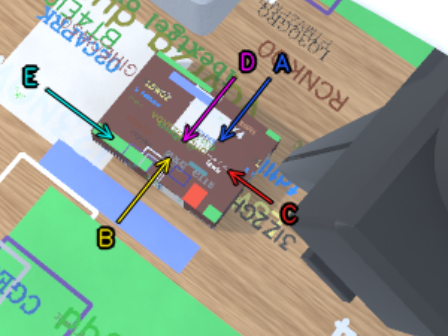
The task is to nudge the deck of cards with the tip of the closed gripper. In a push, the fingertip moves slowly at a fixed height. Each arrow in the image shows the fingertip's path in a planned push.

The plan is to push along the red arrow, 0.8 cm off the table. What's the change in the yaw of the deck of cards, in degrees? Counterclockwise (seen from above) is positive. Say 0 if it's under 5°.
0
